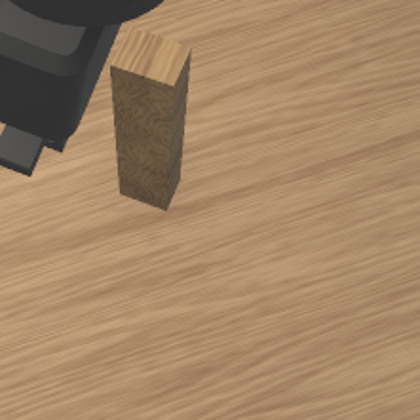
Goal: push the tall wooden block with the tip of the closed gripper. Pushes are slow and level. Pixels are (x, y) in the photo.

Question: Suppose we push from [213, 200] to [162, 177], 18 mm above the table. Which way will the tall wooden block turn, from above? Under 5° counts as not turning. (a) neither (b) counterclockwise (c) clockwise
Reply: a
